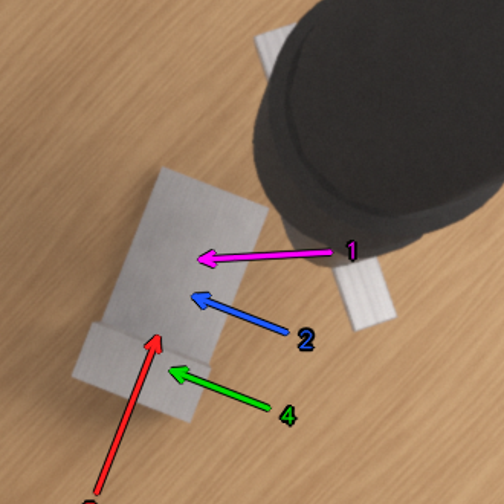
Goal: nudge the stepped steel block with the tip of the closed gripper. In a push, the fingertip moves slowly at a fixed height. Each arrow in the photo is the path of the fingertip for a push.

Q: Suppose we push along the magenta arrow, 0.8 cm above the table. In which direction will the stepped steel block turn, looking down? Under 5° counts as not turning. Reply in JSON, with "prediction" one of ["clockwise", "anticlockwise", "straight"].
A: {"prediction": "anticlockwise"}
